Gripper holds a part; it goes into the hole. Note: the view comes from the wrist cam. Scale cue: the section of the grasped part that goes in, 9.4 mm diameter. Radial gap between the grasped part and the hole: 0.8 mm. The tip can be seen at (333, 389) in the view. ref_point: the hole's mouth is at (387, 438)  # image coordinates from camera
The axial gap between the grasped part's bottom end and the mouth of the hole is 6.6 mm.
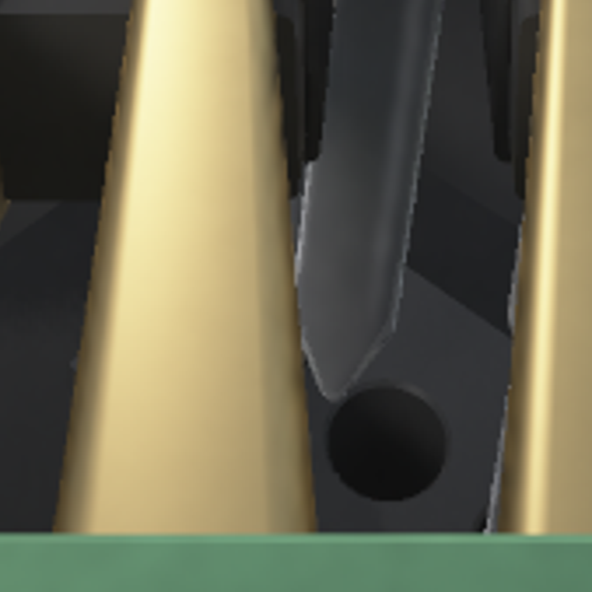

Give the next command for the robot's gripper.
Tilt the part's upper end 7° toward the camera, pivoting on its tip. Shift the part 5 mm right and 1 mm away from the camera. Then guide it straight in.
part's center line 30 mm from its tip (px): (372, 100)
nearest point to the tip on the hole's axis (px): (393, 387)
